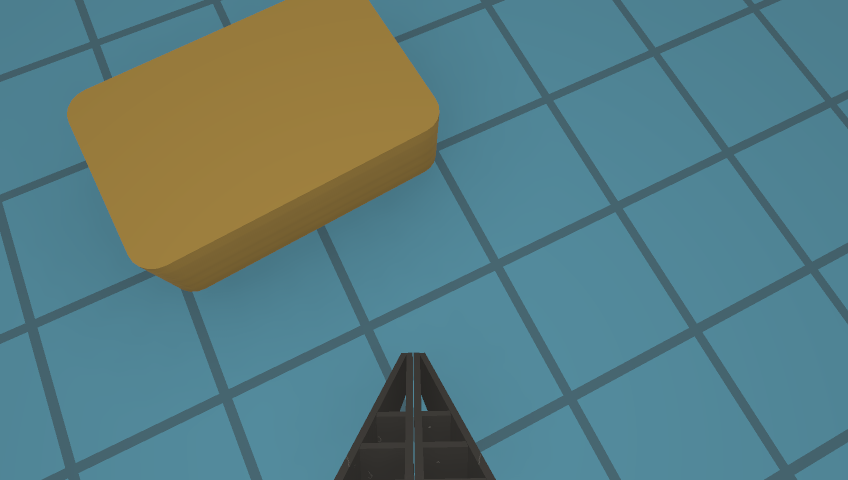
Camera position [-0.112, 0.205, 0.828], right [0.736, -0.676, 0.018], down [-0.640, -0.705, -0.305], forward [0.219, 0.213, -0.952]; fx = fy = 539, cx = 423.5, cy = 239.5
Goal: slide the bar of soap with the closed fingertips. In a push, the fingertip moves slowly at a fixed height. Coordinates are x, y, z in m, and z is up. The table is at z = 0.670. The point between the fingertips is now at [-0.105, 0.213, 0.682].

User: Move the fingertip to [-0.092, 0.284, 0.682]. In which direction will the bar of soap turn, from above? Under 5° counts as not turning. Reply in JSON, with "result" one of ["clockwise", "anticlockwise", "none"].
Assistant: {"result": "none"}

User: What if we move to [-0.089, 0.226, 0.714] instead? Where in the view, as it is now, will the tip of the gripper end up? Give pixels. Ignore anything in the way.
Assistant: [430, 265]

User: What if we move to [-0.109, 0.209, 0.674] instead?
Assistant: [414, 394]
